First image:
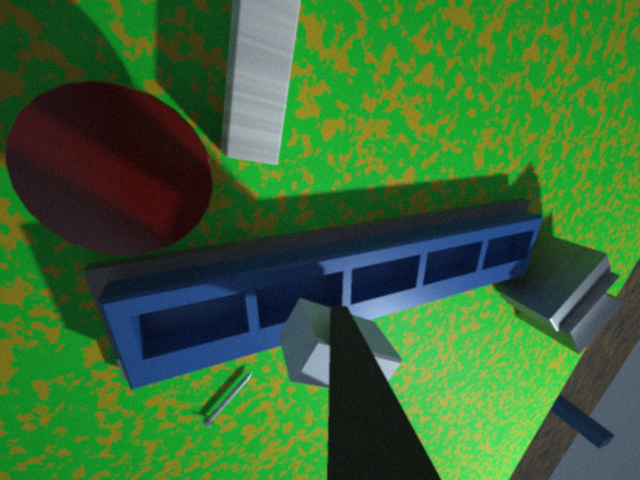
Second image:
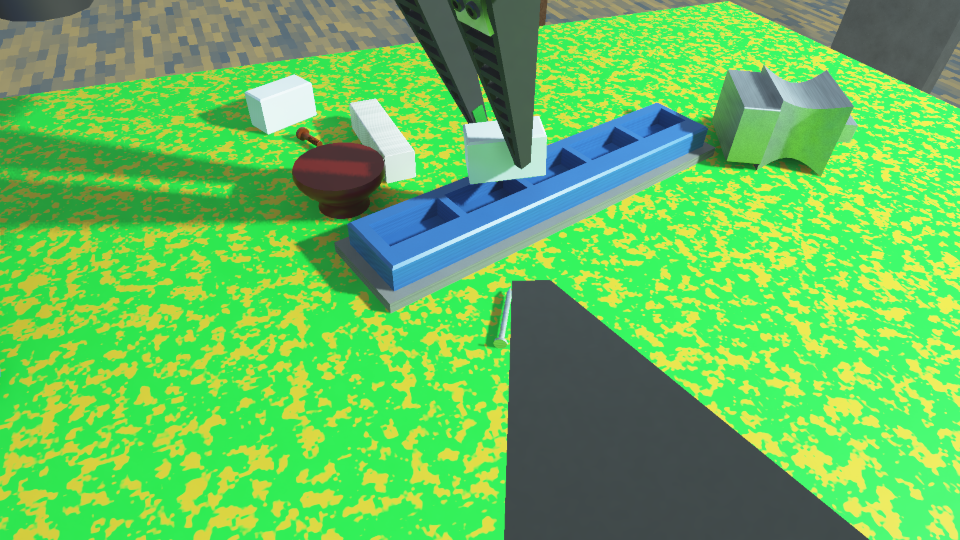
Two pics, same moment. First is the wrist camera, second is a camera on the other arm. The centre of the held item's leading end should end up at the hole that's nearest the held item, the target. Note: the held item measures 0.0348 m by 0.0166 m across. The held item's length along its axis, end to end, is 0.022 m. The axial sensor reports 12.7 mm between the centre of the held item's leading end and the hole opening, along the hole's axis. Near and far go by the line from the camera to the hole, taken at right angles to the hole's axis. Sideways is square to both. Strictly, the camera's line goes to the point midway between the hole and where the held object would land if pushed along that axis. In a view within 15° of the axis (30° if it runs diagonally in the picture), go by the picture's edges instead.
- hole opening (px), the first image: [302, 299]
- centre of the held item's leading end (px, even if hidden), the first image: [328, 326]
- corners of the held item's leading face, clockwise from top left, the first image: [300, 299], [370, 321], [352, 349], [281, 332]
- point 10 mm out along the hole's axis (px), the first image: [311, 313]
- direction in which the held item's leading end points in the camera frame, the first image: [-0.29, -0.37, 0.88]
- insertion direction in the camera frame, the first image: [-0.39, -0.36, 0.85]
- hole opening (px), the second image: [486, 191]
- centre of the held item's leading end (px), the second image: [505, 170]
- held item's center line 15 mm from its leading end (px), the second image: [504, 143]
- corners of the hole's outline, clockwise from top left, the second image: [444, 194], [503, 170], [527, 187], [467, 213]
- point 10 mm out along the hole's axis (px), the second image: [487, 173]
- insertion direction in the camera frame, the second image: [-0.04, 0.75, 0.66]
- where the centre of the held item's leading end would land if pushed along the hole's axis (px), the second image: [503, 193]
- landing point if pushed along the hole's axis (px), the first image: [316, 308]
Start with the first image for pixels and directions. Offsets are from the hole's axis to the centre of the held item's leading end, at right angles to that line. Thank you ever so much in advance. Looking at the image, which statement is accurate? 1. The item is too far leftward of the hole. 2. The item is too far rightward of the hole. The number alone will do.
2
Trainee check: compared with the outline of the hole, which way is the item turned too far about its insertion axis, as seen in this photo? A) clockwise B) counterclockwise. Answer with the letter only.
A
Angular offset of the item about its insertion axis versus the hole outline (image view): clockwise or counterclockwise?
clockwise
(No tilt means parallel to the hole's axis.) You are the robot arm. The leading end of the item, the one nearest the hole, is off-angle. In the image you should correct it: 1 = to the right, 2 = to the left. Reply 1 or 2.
2
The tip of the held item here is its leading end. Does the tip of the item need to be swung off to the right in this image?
No.
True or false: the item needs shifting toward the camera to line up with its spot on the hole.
True
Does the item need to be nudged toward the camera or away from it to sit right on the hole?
Toward it
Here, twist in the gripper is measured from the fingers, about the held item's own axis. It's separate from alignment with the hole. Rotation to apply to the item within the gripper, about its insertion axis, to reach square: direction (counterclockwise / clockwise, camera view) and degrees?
counterclockwise, 30°
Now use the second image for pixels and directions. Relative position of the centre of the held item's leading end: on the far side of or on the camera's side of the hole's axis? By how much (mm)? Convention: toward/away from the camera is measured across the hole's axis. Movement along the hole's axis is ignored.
camera's side, 1 mm
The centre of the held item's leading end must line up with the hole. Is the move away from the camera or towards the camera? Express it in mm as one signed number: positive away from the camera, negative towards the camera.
1
